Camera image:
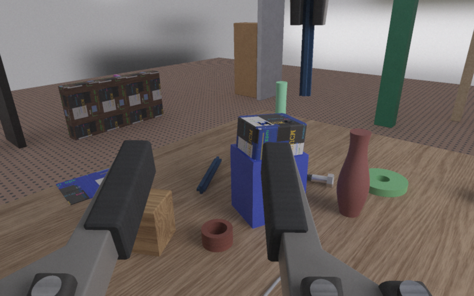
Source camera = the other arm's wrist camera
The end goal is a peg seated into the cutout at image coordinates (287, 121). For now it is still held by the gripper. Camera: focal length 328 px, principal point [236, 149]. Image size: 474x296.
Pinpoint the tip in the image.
[305, 95]

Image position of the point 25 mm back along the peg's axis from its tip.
[306, 64]

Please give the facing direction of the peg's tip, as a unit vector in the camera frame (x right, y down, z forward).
[0.00, 0.97, 0.23]

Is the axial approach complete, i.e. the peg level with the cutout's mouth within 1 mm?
no

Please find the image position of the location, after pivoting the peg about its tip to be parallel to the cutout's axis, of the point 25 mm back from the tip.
[309, 64]

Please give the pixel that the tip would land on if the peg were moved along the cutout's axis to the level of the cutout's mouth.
[301, 120]

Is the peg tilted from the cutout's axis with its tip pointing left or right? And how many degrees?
4.9° right

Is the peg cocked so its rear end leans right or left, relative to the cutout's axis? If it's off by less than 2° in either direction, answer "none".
left

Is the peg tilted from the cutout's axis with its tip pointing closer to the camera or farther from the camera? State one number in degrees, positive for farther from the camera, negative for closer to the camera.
-6.8

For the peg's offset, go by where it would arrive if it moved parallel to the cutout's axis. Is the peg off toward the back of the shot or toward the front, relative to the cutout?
Toward the back

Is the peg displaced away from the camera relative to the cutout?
Yes
